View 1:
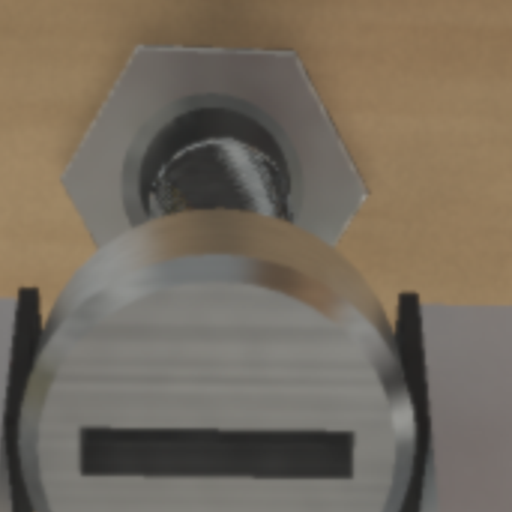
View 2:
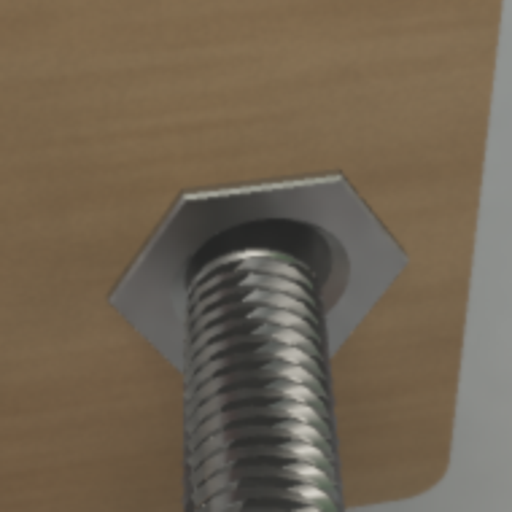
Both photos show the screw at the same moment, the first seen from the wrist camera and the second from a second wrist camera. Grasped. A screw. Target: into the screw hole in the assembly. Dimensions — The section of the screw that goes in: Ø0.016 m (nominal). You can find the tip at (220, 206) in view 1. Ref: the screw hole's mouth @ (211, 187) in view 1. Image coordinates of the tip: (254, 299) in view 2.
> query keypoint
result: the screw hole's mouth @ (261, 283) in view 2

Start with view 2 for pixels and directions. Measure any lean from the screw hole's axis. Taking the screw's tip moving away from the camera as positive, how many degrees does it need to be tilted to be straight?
-7.4°
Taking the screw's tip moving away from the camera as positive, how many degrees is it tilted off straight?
7.4°
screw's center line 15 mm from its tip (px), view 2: (258, 399)
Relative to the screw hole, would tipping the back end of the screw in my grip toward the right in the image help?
Yes
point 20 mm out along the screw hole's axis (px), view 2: (295, 426)
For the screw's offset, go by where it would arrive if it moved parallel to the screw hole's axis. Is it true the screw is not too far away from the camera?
Yes
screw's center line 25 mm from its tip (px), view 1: (219, 271)
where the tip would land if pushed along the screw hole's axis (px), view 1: (224, 202)
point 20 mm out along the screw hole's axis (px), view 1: (182, 213)
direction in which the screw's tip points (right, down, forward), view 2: [-0.06, -0.48, 0.87]
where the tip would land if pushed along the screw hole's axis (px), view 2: (248, 275)
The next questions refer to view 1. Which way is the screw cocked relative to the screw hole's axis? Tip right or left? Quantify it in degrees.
left, 8.2°
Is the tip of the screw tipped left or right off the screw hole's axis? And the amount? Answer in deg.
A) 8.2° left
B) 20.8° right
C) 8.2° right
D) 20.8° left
A
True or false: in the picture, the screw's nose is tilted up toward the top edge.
True
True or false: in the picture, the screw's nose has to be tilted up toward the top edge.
False
